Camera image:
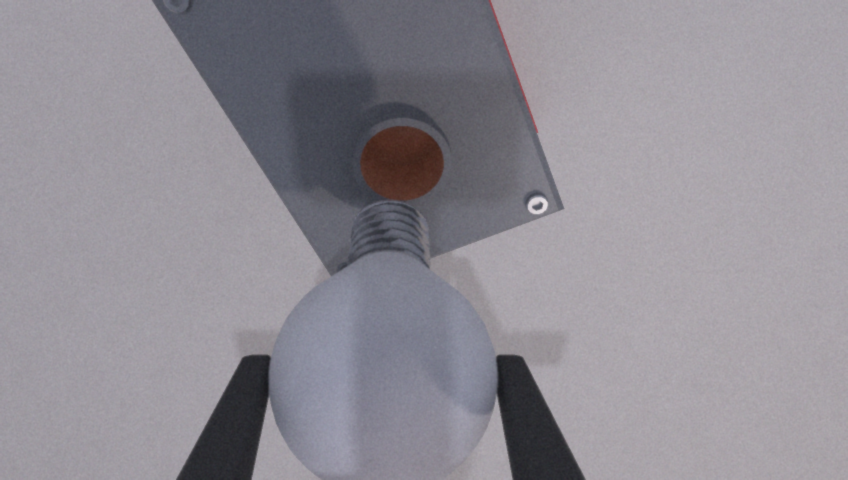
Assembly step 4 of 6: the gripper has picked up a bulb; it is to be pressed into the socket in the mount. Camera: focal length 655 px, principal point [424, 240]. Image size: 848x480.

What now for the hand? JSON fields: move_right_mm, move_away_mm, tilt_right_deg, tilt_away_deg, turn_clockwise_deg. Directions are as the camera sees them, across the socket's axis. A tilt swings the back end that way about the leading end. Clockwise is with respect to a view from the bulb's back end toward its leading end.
{"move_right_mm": 2.5, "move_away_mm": -11.4, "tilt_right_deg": 1, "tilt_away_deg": -7, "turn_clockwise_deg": 0}

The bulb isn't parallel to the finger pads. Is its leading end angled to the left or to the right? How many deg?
Right, 1.5 deg

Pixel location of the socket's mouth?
[402, 164]

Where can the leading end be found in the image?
[390, 228]

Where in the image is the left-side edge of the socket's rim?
[360, 164]

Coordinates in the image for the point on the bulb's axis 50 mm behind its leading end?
[382, 431]

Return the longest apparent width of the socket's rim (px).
84 px

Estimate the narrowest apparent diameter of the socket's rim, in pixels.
74 px

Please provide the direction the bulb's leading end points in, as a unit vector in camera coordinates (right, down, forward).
[-0.01, -0.66, 0.76]

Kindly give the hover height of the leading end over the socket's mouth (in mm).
8 mm

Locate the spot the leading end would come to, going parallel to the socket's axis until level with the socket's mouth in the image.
[390, 209]
